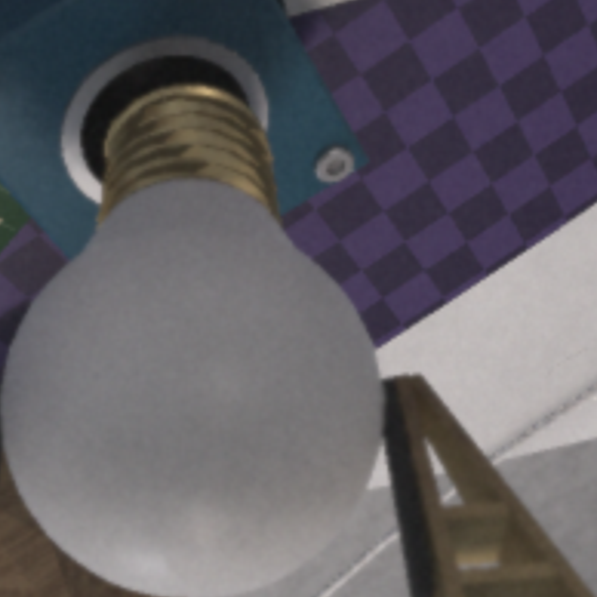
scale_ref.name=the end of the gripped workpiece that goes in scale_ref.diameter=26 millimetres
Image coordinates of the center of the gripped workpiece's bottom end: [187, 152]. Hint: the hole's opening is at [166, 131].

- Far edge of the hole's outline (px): [193, 193]
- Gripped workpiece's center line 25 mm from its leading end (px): [189, 253]
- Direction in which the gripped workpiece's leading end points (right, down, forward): [-0.01, -0.56, 0.83]
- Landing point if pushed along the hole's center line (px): [183, 142]
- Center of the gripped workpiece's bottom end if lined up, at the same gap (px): [171, 141]

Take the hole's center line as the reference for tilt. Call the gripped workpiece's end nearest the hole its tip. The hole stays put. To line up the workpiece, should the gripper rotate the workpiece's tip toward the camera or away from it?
Rotate the tip 6° toward the camera.

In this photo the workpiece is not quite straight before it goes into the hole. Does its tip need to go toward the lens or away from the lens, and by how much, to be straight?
Toward the lens, 6°

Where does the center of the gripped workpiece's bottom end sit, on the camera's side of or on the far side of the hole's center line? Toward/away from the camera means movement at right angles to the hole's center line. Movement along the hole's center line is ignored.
Far side

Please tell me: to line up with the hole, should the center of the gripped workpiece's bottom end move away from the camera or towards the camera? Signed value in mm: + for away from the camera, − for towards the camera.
-3.1

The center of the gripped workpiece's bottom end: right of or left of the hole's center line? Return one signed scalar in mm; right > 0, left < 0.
1.7

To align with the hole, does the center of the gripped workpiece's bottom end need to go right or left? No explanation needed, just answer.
Left

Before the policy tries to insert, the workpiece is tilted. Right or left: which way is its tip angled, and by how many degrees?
Right, 12 degrees
